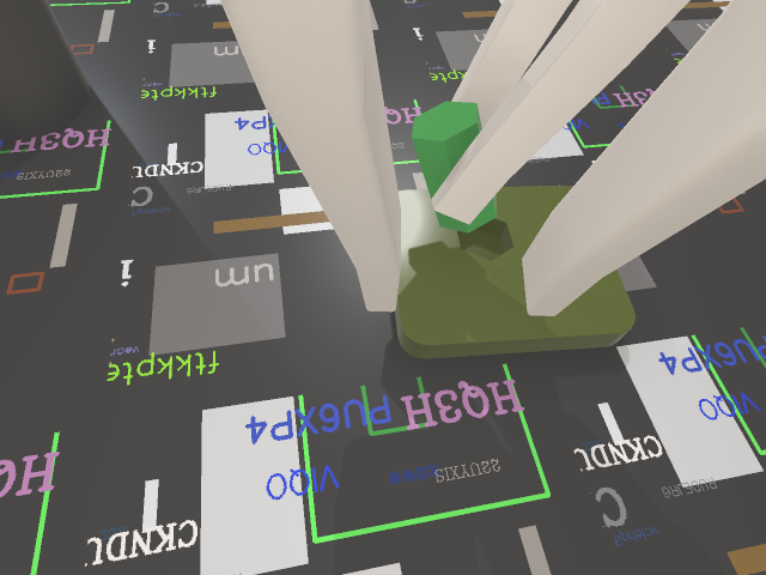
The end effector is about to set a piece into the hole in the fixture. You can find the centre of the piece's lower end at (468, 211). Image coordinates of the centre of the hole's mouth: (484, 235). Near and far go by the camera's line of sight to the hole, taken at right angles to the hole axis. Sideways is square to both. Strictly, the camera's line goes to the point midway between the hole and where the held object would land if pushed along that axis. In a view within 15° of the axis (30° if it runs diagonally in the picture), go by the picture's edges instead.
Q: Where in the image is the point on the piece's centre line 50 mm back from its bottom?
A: (444, 120)
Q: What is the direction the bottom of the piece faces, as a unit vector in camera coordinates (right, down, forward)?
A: [0.32, 0.66, 0.68]
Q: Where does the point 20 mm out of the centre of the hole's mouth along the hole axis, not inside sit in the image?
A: (493, 210)
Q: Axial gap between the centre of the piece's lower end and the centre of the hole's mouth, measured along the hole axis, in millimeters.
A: 23.8 mm
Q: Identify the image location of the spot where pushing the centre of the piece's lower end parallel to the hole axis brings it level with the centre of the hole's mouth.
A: (458, 241)
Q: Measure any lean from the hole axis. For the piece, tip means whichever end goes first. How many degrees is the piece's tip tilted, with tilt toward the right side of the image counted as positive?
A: 24°
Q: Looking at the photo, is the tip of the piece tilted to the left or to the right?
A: To the right.
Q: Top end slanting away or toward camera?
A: away
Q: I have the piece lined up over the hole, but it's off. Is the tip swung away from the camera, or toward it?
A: Toward the camera.
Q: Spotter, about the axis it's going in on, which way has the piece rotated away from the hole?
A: Clockwise
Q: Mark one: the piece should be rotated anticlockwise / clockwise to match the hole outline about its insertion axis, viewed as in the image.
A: anticlockwise
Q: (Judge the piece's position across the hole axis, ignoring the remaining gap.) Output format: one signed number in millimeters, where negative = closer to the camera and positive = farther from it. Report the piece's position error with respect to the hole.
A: -9.0
